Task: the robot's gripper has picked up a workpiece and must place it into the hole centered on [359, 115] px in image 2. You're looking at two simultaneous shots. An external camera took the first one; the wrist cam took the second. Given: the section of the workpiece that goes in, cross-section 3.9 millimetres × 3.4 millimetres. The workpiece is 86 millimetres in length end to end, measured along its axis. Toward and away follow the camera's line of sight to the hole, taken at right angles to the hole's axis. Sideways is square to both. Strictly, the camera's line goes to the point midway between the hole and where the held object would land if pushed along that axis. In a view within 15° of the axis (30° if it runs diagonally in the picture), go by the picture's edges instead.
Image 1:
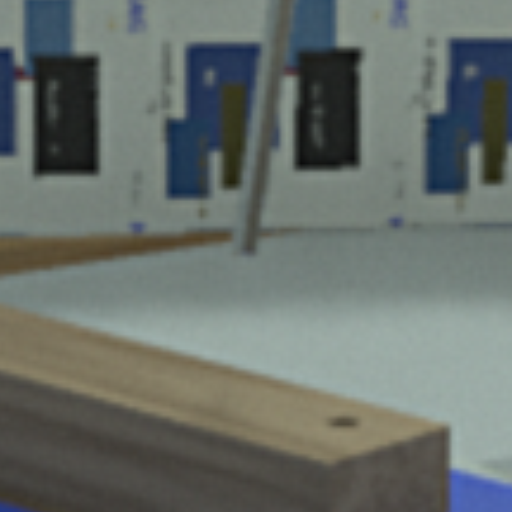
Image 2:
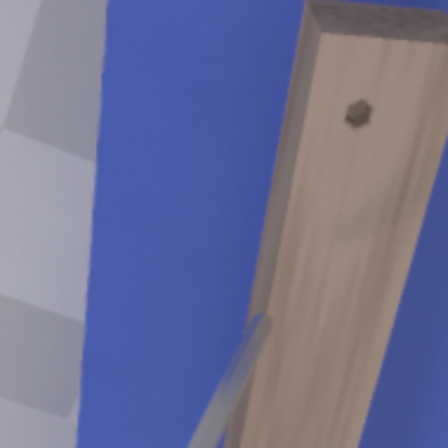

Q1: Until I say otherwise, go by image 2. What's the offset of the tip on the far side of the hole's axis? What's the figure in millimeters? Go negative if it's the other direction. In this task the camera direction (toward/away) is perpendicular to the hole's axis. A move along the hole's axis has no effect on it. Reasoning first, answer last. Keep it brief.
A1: Image 2: tip at (263, 321), hole at (359, 115)
Image 1: tip at (243, 254), hole at (342, 421)
Let g be the gap along the axis, d the offset away from image 2's camera, and s the offset to the right in image 2
s ≈ -23.7 mm
In image 2 it looks 20.7 mm out along the axis: 0.38 g + 0.91 d + 0.15 s = 20.7
In image 1 it looks 22.1 mm out along the axis: 0.96 g + 0.08 d - 0.28 s = 22.1
Solving: g = 14.4 mm, d = 20.6 mm
So: 20.6
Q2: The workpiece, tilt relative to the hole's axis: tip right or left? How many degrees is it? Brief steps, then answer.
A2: Tip at (263, 321)
30 mm back along its center line: (208, 435)
If it were straight, that would be at (284, 426)
The difference has a component of 76.2 px left
At about 6.88 px/mm, that's 76.2 / 6.88 = 11.1 mm
Its back end leans asin(11.1 / 30) = 22° that way, so its tip points right
So: 22° right
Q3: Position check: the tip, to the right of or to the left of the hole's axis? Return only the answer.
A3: left
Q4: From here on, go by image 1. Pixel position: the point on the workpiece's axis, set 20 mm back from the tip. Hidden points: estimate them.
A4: (265, 106)
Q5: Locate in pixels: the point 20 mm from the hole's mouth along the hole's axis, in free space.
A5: (344, 270)
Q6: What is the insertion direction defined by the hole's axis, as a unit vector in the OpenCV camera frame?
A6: [0.01, 0.92, 0.40]
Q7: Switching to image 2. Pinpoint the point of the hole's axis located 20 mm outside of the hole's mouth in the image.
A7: (382, 165)
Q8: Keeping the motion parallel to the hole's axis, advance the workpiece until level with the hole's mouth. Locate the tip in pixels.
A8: (255, 279)
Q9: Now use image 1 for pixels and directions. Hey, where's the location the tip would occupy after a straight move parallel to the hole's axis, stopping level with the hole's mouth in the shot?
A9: (243, 360)
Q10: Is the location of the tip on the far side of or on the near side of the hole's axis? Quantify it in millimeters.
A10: 28.5 mm to the far side
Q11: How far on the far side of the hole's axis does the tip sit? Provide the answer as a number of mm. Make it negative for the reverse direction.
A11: 28.5
